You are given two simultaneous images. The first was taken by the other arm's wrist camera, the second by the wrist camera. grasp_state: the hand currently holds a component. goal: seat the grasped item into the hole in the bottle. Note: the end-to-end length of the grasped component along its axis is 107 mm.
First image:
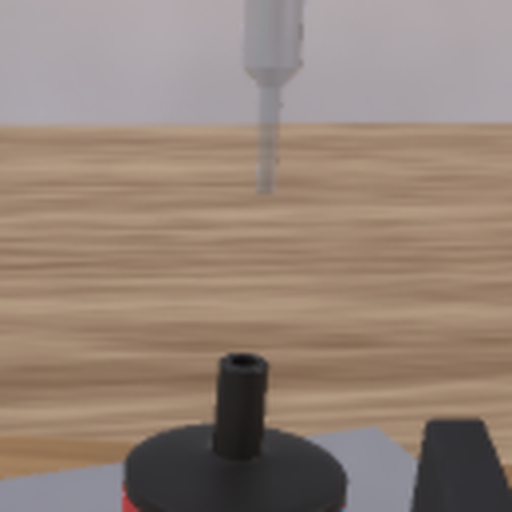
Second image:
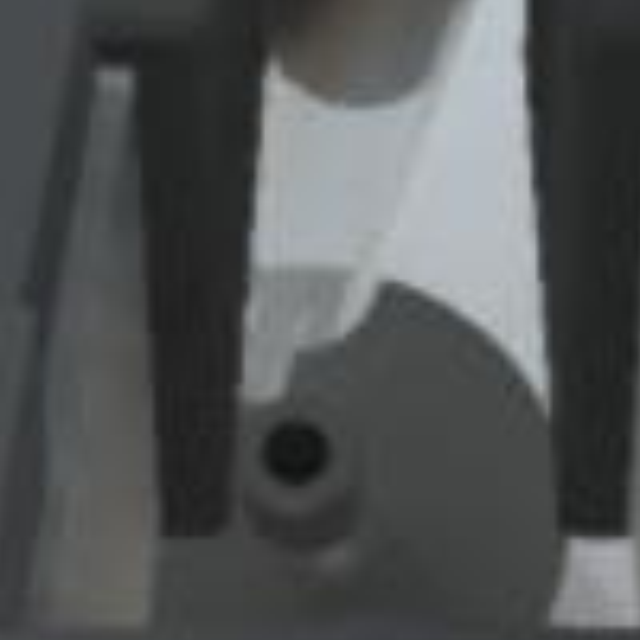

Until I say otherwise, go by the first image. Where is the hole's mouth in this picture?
[243, 361]
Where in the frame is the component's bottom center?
[265, 191]
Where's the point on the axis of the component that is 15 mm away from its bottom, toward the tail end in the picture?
[270, 92]
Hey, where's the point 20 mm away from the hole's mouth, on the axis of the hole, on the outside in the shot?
[252, 247]
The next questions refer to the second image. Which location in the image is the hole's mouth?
[295, 452]
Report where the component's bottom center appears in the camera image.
[258, 379]
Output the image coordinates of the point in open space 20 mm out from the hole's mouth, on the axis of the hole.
[285, 387]
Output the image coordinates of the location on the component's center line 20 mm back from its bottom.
[291, 260]
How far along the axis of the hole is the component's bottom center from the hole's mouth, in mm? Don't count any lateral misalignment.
29.9 mm
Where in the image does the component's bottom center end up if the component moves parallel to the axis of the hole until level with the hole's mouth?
[278, 478]
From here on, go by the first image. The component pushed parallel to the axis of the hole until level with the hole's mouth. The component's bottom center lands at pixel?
[251, 365]
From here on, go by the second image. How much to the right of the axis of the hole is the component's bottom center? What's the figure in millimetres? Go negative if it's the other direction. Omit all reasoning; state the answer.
-1.1
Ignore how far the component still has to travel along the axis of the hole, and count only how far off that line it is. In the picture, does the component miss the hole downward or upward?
It misses downward in the picture.
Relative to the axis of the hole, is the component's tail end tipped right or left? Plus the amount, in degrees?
right, 7°
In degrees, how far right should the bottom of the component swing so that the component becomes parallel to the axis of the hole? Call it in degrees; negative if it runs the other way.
7
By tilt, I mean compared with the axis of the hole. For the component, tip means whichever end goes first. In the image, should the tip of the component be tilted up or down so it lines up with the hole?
up
